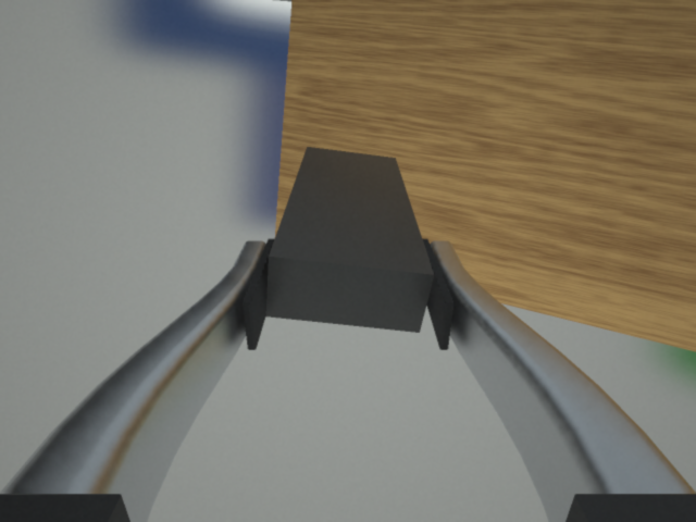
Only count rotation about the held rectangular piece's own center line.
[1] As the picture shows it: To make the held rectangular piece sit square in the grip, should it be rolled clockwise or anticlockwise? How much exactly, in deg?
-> 7° anticlockwise
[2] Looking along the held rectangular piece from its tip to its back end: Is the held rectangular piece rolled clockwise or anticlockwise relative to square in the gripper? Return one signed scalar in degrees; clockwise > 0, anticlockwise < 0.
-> -7
